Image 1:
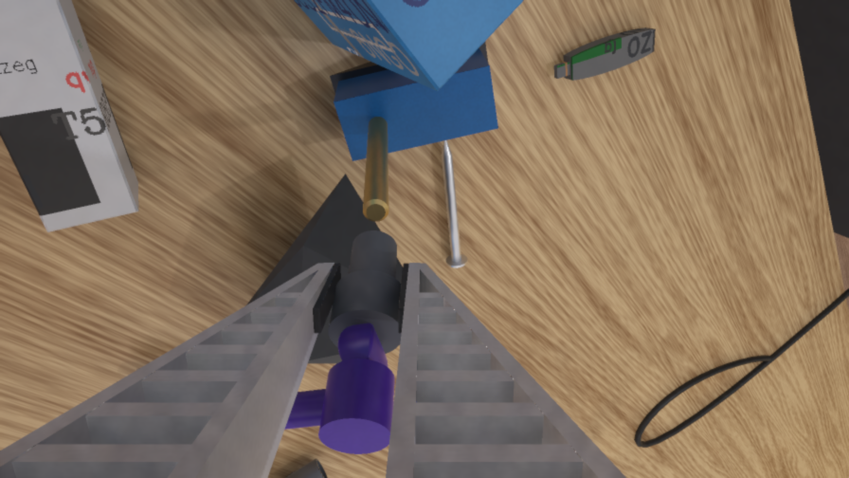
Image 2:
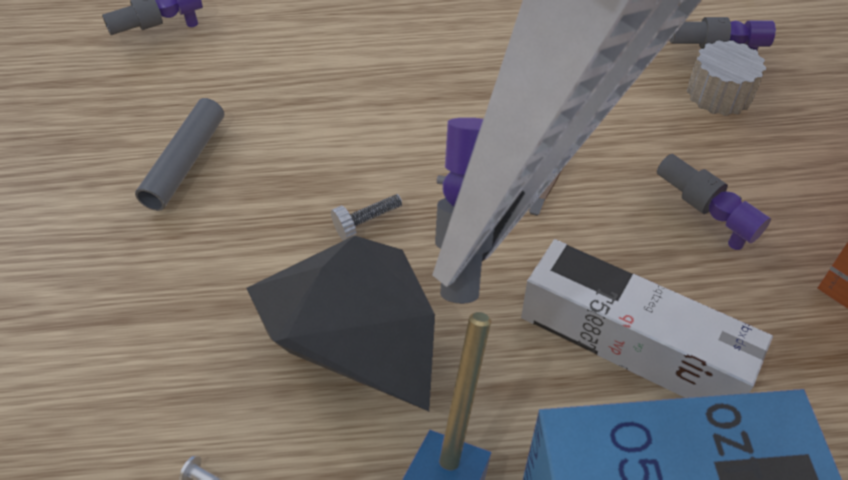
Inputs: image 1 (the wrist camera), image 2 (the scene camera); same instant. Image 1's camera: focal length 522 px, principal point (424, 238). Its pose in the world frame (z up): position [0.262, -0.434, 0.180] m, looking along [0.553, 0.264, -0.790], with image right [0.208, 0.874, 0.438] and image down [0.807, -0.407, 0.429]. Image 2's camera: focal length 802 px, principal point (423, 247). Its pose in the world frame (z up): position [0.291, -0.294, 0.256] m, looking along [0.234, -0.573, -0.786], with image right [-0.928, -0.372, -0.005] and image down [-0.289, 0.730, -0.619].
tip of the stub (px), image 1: (375, 212)
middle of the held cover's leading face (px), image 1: (375, 246)
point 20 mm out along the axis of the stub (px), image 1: (374, 263)
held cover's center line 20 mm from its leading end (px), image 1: (368, 312)
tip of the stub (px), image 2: (480, 316)
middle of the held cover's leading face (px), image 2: (459, 295)
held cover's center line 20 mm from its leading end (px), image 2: (464, 226)
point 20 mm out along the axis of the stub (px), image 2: (494, 253)
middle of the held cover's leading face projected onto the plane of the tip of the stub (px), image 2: (457, 304)
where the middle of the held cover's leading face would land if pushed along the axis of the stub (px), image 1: (375, 239)

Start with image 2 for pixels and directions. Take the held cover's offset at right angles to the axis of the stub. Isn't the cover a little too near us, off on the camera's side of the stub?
No

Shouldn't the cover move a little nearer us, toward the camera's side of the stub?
Yes

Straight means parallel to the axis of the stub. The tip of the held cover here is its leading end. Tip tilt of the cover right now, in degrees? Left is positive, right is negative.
-6°

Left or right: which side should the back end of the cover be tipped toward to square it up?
Right

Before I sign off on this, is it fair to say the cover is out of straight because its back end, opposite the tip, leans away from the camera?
Yes

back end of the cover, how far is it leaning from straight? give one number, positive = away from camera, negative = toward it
+7°

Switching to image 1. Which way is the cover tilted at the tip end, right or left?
Right

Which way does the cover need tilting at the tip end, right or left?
Left
